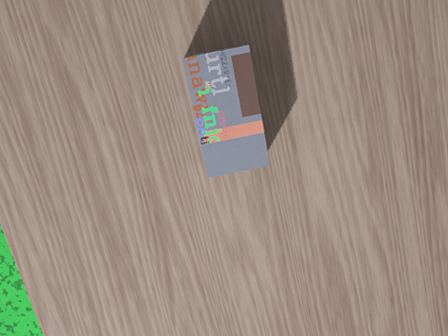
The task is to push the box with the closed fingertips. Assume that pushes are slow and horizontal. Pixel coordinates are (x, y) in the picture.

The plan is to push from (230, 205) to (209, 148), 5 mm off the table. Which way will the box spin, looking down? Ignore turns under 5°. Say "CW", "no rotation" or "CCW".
CW

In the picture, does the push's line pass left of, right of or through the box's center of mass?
Left of it

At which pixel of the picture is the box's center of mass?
(226, 110)

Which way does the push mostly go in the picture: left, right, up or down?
up
